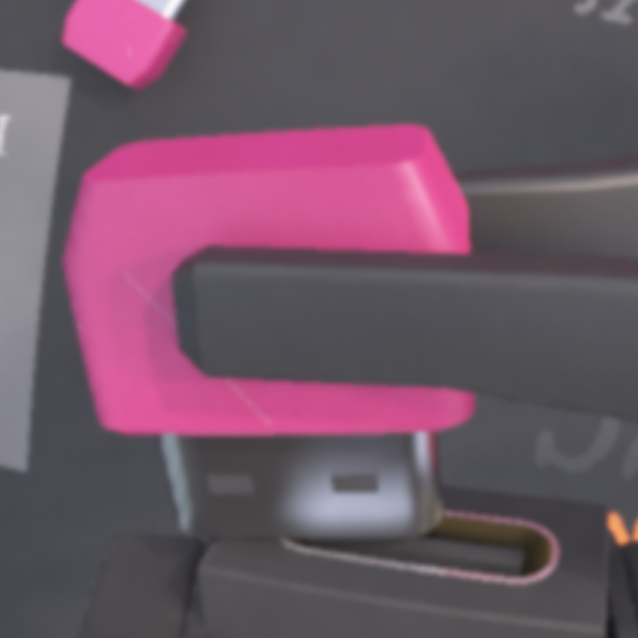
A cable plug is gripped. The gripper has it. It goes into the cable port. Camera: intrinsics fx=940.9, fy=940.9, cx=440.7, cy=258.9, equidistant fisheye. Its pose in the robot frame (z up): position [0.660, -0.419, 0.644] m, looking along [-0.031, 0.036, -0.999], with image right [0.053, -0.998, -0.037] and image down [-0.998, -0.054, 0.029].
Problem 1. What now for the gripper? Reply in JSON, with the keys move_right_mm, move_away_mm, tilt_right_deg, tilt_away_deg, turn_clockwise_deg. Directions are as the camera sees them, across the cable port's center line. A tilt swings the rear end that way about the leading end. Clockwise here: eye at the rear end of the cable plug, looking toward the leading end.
{"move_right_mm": 9.1, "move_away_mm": -1.7, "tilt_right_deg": 5, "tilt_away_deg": -1, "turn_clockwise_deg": 8}
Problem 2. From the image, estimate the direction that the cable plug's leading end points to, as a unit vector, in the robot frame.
[-0.93, -0.09, -0.35]
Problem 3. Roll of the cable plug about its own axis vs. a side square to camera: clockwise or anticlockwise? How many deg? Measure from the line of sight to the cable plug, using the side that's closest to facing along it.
14.4° clockwise
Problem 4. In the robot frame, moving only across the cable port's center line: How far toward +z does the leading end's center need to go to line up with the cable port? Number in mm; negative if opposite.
0.4
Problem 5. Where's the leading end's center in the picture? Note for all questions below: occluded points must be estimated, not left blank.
[307, 514]
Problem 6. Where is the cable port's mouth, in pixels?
[414, 537]
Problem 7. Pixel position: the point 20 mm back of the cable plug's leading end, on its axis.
[275, 302]
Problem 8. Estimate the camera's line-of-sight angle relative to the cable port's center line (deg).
50.6
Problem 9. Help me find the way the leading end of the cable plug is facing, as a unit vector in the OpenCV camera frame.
[0.05, 0.93, 0.37]
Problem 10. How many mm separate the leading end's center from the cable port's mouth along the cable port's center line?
1.2 mm
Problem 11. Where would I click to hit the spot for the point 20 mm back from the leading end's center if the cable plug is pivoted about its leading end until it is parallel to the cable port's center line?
[299, 303]
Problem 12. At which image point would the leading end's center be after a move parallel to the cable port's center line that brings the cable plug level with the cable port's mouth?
[308, 525]
